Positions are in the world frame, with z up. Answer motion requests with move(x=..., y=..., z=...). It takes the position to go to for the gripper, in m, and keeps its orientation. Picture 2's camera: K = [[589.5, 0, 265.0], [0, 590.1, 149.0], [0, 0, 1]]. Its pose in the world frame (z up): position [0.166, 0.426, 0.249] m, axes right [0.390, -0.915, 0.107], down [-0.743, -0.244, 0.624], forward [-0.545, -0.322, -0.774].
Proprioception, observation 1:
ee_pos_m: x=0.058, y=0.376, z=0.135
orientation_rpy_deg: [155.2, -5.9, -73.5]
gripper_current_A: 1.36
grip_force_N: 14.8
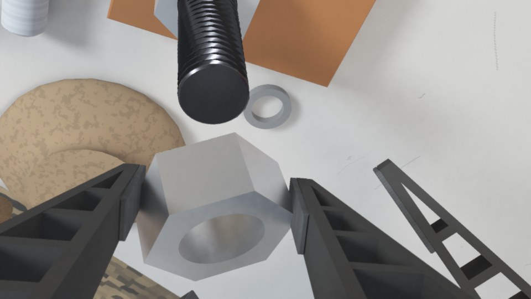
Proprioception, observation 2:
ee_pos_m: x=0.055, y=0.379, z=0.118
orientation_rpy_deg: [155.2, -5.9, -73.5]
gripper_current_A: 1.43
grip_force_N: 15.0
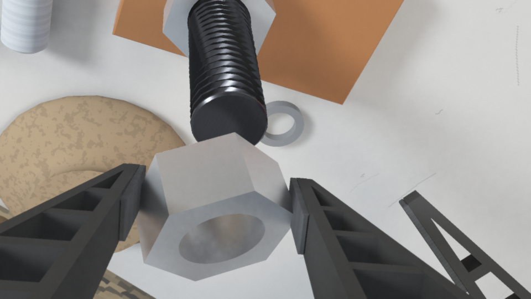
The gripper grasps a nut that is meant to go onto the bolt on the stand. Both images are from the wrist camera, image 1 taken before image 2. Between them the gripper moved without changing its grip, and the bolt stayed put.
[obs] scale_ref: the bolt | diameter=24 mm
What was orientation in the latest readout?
[155.2, -5.9, -73.5]

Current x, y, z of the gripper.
x=0.055, y=0.379, z=0.118

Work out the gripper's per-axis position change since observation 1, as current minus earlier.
x=-0.003, y=0.003, z=-0.017
